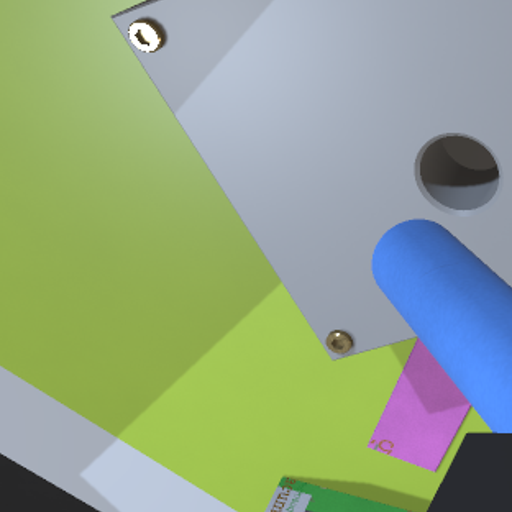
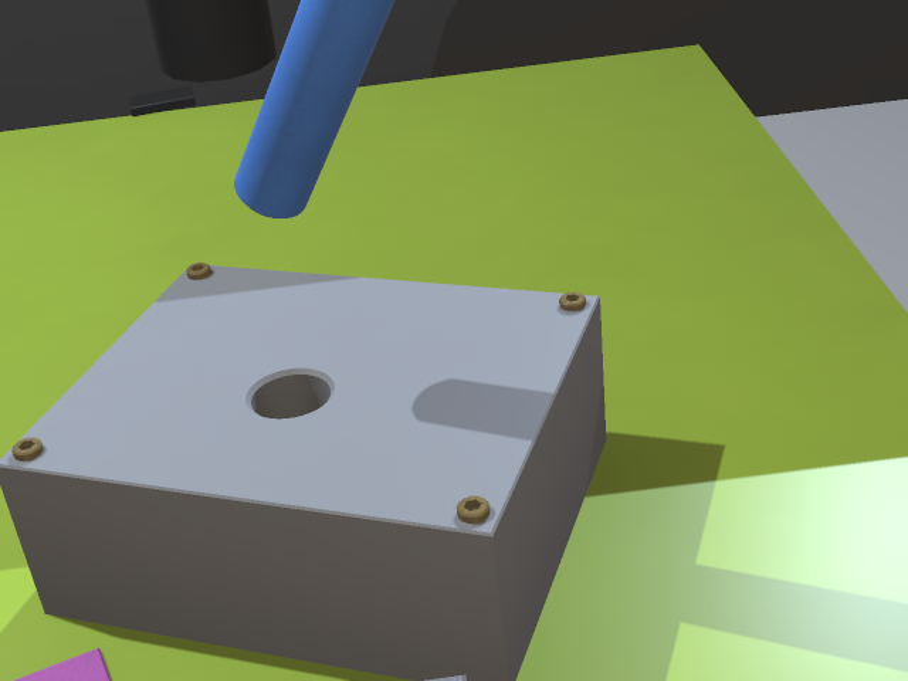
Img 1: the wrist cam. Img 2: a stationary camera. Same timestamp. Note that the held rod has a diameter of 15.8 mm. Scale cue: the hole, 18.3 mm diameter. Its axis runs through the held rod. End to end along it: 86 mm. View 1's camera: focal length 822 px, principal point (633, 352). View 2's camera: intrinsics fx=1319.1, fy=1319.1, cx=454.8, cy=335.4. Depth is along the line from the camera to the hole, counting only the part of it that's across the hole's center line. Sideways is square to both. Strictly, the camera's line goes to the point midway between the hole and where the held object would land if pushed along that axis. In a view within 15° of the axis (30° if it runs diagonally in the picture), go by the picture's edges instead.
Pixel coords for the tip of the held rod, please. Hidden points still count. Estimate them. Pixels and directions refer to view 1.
(413, 259)
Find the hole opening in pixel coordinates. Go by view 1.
(458, 175)
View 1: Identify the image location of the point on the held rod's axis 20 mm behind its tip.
(453, 300)
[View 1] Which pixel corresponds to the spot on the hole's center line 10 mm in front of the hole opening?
(451, 193)
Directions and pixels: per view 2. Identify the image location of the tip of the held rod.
(268, 196)
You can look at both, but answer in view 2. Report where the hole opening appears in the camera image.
(290, 392)
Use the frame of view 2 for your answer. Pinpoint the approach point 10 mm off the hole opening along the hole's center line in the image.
(283, 355)
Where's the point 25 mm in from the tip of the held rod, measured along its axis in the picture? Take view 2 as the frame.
(305, 106)
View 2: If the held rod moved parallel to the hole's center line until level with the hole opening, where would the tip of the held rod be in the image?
(304, 384)
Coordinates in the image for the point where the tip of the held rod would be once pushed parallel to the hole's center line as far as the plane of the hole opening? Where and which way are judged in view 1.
(459, 159)
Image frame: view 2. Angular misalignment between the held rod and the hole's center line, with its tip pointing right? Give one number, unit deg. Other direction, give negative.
-23.8
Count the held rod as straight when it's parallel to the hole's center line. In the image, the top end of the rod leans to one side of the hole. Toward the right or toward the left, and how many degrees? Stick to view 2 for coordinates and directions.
Toward the right, 23.8°
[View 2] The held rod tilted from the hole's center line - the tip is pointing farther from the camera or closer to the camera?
Farther
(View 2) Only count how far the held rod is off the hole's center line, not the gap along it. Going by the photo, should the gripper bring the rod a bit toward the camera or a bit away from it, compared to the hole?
A bit toward the camera, 2.2 mm.
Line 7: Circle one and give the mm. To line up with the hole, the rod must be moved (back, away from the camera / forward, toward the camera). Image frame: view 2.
Forward, toward the camera, 2.2 mm
